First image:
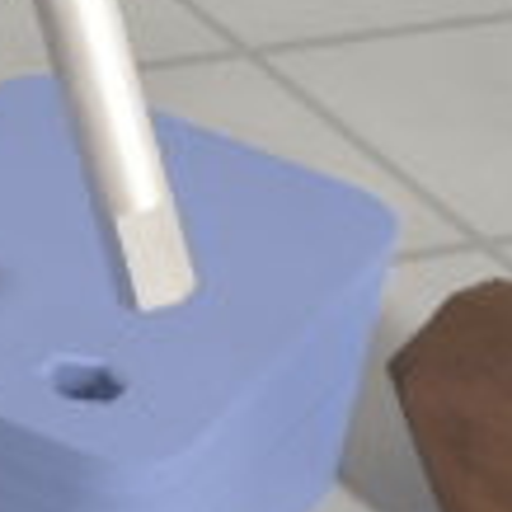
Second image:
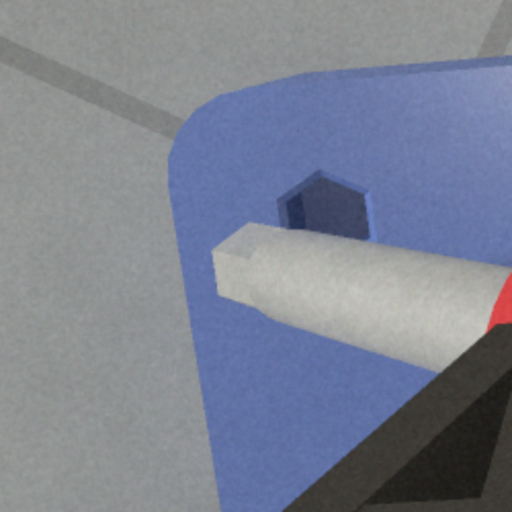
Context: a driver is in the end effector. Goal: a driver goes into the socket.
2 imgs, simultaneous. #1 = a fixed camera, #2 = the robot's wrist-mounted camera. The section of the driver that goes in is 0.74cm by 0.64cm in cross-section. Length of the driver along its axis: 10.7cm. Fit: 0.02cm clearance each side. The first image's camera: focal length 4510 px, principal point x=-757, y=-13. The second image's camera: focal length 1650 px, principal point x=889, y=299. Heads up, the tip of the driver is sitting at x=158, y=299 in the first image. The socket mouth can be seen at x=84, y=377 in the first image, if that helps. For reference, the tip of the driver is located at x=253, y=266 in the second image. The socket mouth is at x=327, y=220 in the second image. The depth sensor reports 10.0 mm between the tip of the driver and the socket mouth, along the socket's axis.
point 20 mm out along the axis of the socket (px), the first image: x=124, y=197
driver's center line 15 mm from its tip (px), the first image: x=116, y=151
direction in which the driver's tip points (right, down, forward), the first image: [0.30, 0.93, 0.20]
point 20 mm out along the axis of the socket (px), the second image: x=288, y=254
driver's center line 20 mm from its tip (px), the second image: x=341, y=288
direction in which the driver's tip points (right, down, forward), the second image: [-0.62, -0.10, 0.78]
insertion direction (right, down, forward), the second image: [-0.18, -0.17, 0.97]
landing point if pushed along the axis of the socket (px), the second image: x=275, y=248
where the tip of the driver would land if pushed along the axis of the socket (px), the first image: x=138, y=388
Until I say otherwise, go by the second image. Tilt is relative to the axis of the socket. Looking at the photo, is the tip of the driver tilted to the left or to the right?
To the left.
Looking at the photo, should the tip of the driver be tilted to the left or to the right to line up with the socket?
To the right.
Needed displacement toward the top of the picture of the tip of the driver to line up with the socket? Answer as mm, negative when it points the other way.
+2.3
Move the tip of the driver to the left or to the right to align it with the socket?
right
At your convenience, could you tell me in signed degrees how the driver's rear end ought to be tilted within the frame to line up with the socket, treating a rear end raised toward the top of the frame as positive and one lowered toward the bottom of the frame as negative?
-3°
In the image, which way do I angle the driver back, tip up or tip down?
Tip up
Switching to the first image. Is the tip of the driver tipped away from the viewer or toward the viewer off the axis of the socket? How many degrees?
9° toward
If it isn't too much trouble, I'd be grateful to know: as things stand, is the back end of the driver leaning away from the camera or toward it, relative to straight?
Away
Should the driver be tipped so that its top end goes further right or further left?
right
